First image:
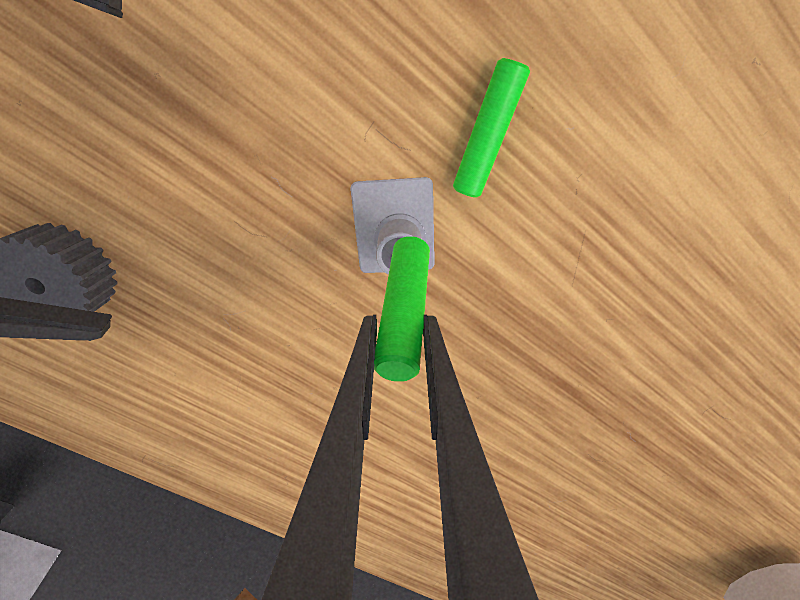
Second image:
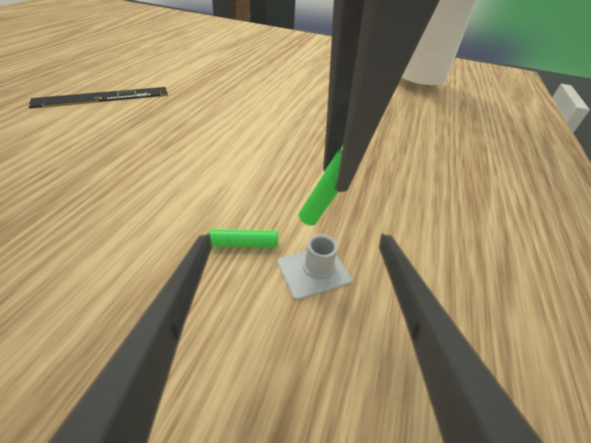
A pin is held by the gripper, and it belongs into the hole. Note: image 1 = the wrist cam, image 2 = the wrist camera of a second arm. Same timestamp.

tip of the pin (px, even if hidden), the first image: (411,248)
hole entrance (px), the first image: (399,256)
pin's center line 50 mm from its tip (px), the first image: (396,363)
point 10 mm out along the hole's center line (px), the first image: (399,265)
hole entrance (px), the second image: (322,245)
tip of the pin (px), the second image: (306,219)
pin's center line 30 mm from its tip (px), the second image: (329,185)
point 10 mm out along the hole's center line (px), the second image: (324,235)
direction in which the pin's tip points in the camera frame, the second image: [-0.43, 0.66, 0.61]
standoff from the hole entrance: 24.1 mm
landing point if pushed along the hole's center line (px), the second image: (303,244)
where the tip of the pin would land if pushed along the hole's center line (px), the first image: (410,227)
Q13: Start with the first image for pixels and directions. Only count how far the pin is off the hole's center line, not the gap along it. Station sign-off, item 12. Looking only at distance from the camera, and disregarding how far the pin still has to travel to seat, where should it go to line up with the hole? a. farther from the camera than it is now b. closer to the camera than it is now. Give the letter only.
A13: a
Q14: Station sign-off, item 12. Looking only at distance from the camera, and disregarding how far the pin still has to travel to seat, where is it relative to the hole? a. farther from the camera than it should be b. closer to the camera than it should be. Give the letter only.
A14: b
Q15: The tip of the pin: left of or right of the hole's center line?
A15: right
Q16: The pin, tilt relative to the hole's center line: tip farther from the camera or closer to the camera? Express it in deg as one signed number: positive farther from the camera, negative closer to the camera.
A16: -20
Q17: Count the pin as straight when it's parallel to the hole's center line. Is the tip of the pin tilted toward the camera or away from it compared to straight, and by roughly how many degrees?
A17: Toward the camera, 20°
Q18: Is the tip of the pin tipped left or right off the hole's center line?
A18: right
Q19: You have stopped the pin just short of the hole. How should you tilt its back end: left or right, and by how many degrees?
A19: Right, 7°
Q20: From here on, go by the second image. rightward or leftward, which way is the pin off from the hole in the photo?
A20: leftward
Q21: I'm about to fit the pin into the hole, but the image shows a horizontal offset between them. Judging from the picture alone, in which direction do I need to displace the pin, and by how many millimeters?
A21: Right, 13.5 mm.
